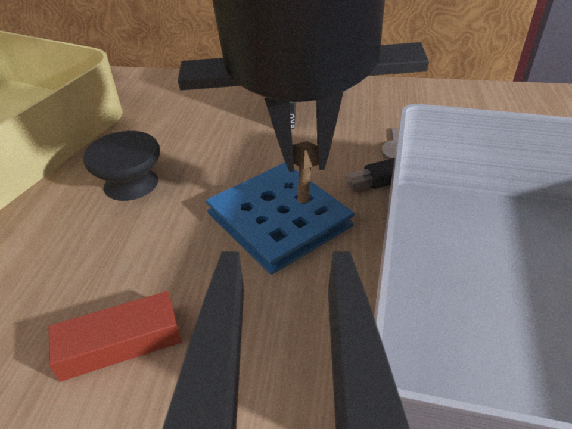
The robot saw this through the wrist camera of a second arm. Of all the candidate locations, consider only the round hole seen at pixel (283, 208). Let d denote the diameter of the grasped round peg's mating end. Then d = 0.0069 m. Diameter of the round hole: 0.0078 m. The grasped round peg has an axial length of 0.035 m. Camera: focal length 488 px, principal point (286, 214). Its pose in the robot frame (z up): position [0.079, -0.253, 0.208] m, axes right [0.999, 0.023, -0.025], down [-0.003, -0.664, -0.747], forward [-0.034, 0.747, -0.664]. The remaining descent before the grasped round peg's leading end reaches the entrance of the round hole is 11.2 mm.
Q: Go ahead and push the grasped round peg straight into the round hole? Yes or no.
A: No. Tilt the grasped round peg's top 3° left and 12° towards the camera, pivoting on its tip. Shift the grasped round peg 11.7 mm left and 5.9 mm away from the camera. Then guide it straight in.
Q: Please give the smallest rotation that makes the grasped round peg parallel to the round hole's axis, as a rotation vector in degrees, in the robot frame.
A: [12, -3, 0]
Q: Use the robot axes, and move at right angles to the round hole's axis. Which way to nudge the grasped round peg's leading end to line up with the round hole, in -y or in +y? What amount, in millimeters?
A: +y, 5.6 mm
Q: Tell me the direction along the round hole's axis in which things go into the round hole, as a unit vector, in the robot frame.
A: [0.00, 0.00, -1.00]
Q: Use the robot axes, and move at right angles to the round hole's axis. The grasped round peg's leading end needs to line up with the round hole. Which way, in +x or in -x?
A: -x
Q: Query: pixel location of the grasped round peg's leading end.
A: (303, 200)
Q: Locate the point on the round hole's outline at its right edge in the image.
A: (290, 208)
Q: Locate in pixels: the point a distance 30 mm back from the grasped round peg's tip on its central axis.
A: (305, 152)
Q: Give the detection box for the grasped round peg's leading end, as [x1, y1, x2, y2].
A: [297, 197, 309, 203]
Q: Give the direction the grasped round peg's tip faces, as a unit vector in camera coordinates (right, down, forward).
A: [-0.03, 0.87, 0.49]
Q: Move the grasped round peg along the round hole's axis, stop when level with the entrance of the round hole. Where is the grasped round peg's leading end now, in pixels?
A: (303, 214)
